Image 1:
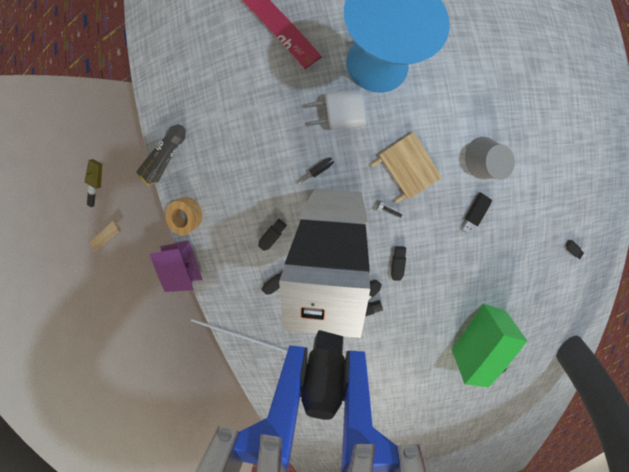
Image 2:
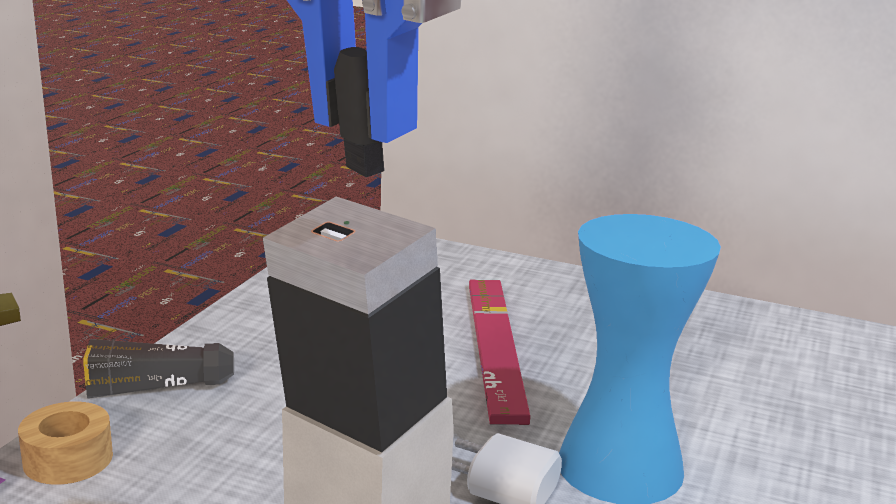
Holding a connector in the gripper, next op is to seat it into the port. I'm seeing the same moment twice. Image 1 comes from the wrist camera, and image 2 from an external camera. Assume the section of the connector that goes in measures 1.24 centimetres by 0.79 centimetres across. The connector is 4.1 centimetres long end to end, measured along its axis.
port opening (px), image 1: [312, 313]
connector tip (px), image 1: [328, 337]
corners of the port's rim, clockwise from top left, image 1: [301, 307], [324, 309], [323, 320], [301, 317]
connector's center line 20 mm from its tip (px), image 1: [325, 372]
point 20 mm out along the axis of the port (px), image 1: [307, 341]
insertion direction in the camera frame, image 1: [0.11, -0.49, 0.87]
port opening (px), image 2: [333, 231]
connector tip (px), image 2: [365, 169]
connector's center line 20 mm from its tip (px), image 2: [360, 113]
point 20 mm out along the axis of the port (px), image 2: [327, 179]
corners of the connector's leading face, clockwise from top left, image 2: [345, 166], [364, 160], [385, 171], [366, 178]
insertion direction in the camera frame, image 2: [0.05, 0.87, 0.49]
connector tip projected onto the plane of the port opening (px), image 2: [370, 229]
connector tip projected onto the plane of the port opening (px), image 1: [332, 305]

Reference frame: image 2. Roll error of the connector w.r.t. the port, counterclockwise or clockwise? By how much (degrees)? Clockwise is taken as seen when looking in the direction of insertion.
14.2 degrees clockwise

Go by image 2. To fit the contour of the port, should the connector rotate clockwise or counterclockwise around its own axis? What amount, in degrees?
14.2 degrees counterclockwise

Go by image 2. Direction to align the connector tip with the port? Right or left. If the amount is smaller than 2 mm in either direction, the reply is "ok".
left

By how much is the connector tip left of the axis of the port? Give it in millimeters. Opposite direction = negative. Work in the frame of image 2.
-13.0

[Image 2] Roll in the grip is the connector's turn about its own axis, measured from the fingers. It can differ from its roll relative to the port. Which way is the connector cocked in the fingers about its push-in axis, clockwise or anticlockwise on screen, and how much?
clockwise, 14.2°

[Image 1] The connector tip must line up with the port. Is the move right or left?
left

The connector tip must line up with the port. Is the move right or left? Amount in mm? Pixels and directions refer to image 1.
9.9 mm left

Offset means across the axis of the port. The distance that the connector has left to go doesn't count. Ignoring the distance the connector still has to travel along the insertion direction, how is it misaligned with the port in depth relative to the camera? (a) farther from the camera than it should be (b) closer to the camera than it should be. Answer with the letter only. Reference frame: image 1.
b
